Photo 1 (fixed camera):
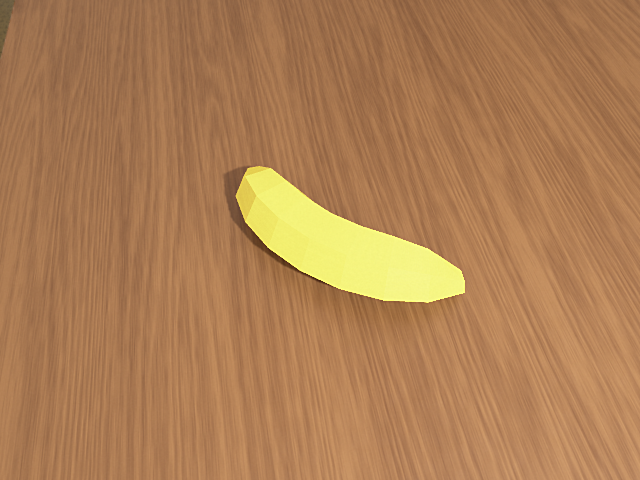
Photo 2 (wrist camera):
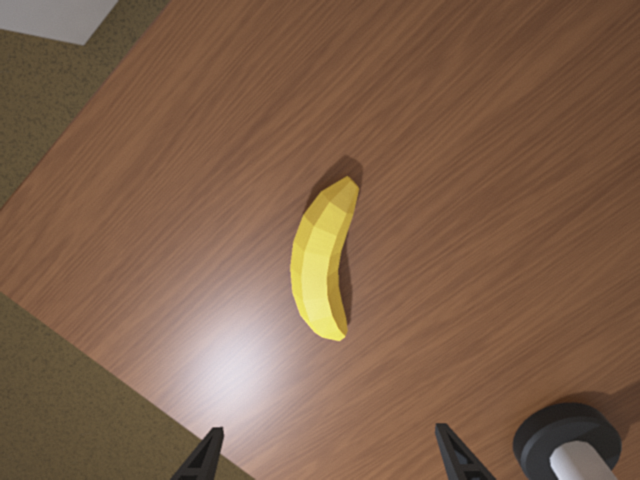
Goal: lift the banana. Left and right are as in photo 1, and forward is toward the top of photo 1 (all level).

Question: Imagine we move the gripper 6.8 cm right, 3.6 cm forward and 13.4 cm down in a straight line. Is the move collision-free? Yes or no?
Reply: Yes
